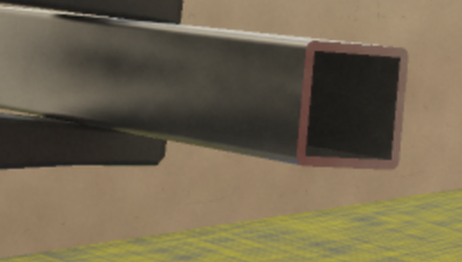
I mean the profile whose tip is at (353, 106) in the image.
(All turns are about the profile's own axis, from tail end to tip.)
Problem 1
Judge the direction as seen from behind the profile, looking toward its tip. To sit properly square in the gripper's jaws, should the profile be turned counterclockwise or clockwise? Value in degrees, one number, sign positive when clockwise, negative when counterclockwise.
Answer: -2
